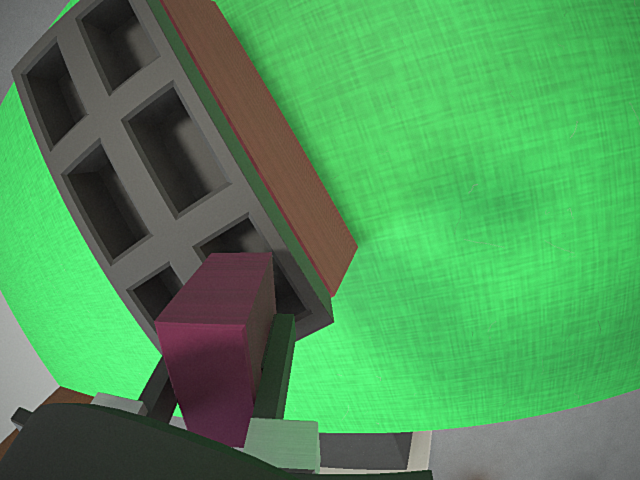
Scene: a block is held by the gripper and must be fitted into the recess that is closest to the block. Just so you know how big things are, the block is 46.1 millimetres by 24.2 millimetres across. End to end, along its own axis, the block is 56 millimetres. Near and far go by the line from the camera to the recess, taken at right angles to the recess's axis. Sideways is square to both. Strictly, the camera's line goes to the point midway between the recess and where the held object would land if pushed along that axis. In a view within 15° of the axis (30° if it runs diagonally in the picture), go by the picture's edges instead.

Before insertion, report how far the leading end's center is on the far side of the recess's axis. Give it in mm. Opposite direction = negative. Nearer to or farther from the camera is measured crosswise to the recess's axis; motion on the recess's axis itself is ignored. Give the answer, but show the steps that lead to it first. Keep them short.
Leading end at (247, 304), recess at (252, 281)
Gap along the axis ≈ 6.5 mm
Pushed straight in, it lands at (249, 298)
Its miss has a component of 17.3 px to the far side
Scale that way ≈ 2.14 px/mm
Offset = 17.3 / 2.14 = 8.1 mm
Final answer: +8.1

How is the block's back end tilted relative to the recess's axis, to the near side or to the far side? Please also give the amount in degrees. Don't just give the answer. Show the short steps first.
Leading end at (247, 304)
50 mm back along its center line: (217, 383)
If it were straight, that would be at (218, 376)
The difference has a component of 6.9 px to the far side
At about 2.6 px/mm, that's 6.9 / 2.6 = 2.7 mm
Its back end leans asin(2.7 / 50) = 3° that way, so its leading end points to the near side
Final answer: 3 degrees to the far side

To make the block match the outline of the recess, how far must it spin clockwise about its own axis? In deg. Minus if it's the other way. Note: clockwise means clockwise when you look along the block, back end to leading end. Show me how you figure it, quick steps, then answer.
Across its leading end, its midline runs from (221, 304) to (273, 304)
Matched to the recess, that would run from (225, 315) to (269, 293)
So it's rolled about 28° clockwise
Final answer: -28
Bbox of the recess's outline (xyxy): [197, 217, 306, 336]
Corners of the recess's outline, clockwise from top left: (197, 248), (247, 217), (306, 311), (257, 336)
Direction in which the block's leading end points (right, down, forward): [-0.02, -0.28, 0.96]
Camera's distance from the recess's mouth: 14.5 cm
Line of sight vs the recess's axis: 23 degrees
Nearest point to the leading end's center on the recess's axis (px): (249, 286)
